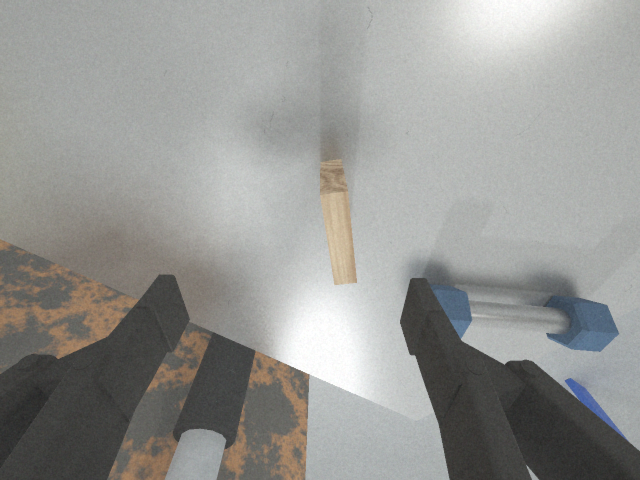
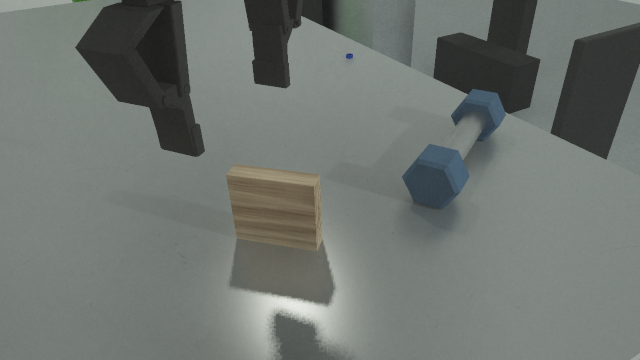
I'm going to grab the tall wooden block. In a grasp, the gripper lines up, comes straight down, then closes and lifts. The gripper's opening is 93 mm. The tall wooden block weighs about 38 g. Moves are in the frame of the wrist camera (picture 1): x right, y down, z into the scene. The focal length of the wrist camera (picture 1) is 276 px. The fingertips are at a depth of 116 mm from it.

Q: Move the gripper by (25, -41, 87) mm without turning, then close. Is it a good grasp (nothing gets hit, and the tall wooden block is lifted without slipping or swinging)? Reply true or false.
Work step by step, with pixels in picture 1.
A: Open fingertips: (276, 217) and (402, 218)
Their height above the table: 23 mm
Way in: clear.
The fingers overlap it by 38 mm from their tips.
Width at the pads: 18 mm
Once gripped, the pads press on it head-on.
Weight: about 38 g
Center of mass: (337, 219), 2 mm horizontally from the middle of where it's gripped
The pads can hold that.
Answer: true
